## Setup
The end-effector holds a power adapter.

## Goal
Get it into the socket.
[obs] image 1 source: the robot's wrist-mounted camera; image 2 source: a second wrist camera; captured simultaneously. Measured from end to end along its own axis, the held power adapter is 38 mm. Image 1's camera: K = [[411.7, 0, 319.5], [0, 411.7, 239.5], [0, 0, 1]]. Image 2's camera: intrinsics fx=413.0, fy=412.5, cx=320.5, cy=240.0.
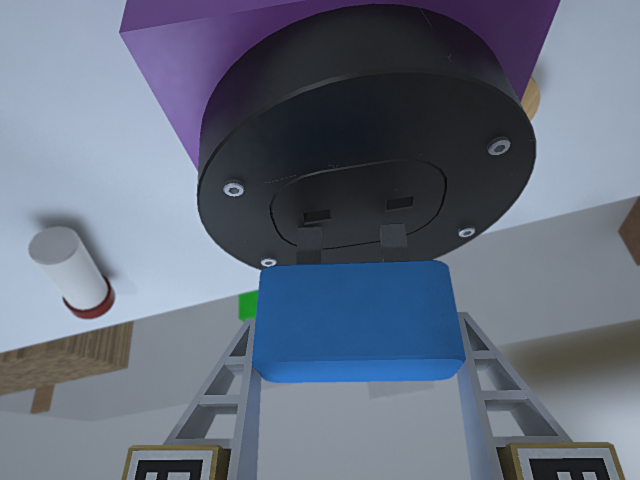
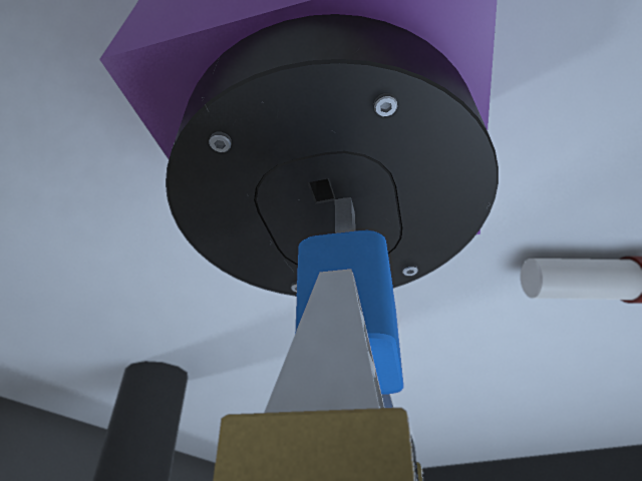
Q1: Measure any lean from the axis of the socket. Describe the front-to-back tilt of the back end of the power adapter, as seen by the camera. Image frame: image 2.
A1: Leaning away from the camera
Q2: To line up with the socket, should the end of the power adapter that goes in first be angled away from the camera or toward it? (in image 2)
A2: away
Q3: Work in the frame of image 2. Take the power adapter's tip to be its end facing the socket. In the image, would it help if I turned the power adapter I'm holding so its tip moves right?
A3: No
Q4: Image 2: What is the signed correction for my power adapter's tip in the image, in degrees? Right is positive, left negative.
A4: -2°
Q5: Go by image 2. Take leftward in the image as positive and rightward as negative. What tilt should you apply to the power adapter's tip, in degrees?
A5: 2°
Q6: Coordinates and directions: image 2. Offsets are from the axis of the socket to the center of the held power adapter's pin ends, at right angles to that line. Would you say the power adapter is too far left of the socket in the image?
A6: No
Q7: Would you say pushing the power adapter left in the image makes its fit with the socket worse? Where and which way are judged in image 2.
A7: No
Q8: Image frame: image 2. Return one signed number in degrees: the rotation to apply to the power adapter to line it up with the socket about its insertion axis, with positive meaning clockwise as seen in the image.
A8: -2
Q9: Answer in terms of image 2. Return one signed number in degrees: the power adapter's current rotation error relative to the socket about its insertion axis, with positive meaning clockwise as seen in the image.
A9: 2
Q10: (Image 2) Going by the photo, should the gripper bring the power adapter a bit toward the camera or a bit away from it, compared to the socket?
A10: A bit toward the camera, 1.7 mm.
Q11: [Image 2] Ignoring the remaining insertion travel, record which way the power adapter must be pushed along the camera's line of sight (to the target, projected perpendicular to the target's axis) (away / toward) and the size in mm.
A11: Toward, 1.7 mm
